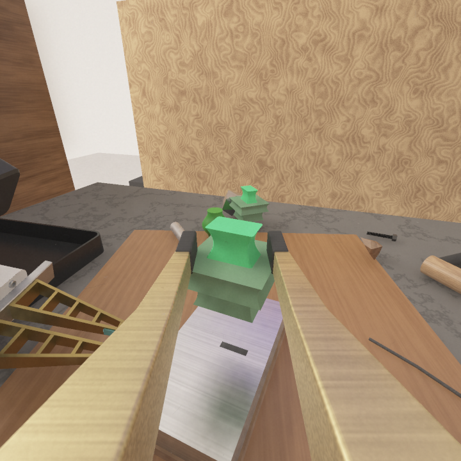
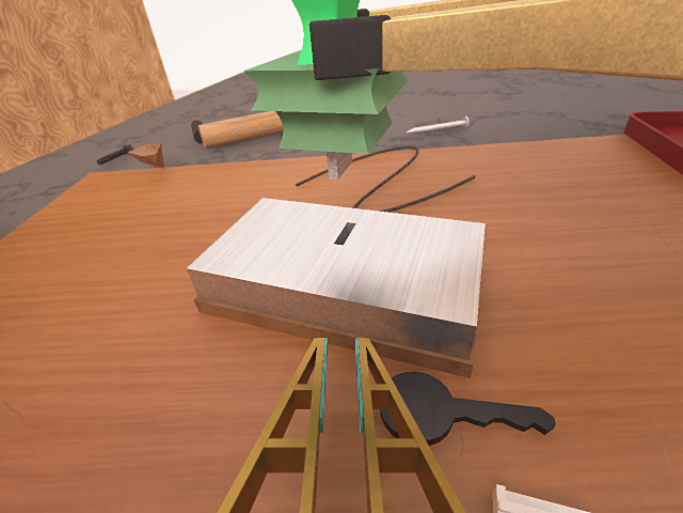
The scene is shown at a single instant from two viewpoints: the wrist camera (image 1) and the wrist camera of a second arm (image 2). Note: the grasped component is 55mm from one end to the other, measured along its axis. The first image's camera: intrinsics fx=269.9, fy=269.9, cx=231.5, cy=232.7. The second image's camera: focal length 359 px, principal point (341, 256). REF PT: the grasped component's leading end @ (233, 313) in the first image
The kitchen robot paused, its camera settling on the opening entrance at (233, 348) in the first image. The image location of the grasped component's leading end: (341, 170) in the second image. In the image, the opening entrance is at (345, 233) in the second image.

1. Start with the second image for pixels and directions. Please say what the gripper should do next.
It's lined up and straight, so guide it straight in.
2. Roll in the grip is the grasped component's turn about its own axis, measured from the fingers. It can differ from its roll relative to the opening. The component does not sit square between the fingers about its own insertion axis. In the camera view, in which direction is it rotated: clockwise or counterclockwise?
Clockwise
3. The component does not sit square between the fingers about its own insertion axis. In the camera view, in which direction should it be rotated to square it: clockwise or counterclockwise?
Counterclockwise
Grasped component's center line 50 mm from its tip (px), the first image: (234, 235)
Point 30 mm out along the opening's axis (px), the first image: (233, 311)
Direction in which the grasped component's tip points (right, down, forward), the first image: [0.00, 0.89, 0.45]
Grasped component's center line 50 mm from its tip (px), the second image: (330, 13)
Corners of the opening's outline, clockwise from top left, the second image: (347, 222), (356, 223), (343, 245), (333, 243)
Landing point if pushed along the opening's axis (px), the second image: (345, 233)
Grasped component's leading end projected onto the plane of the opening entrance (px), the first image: (233, 348)
